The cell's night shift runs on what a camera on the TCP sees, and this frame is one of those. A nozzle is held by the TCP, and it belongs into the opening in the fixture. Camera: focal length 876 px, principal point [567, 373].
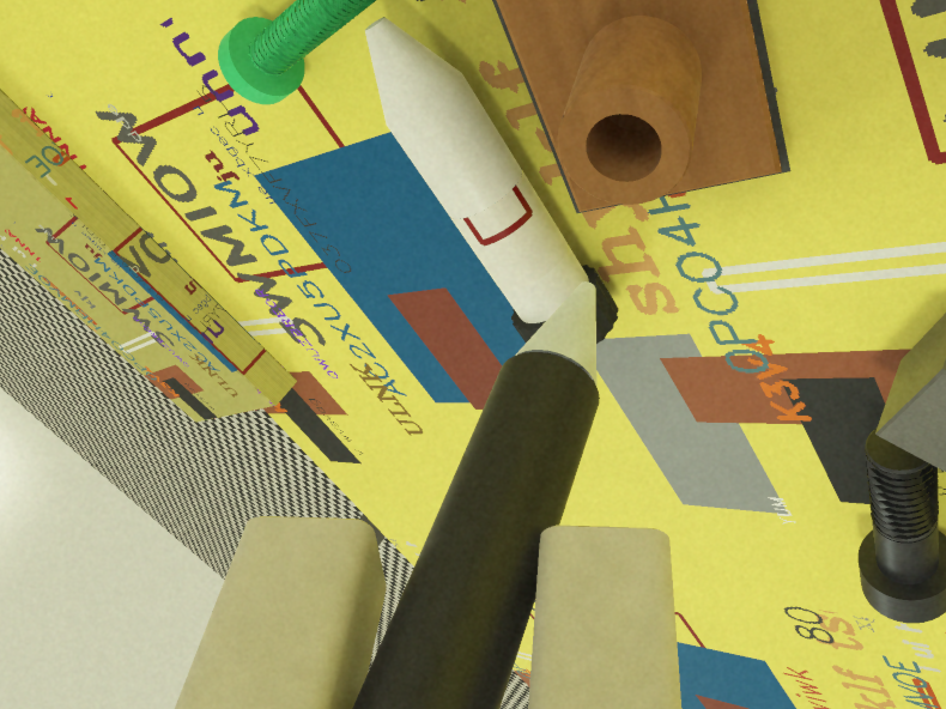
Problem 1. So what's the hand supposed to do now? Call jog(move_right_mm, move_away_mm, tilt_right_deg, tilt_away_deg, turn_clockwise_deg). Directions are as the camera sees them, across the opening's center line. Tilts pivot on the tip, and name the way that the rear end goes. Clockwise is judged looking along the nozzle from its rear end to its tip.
jog(0.5, 3.4, 5, -4, 0)

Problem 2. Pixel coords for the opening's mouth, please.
[623, 148]

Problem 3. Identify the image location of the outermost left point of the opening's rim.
[586, 140]

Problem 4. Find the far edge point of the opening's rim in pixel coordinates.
[616, 180]

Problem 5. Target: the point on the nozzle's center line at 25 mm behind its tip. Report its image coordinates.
[532, 433]

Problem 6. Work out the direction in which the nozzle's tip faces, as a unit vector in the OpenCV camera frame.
[0.27, -0.72, 0.64]

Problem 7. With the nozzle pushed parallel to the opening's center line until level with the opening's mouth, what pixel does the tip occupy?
[625, 130]

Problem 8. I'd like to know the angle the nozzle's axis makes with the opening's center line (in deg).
6
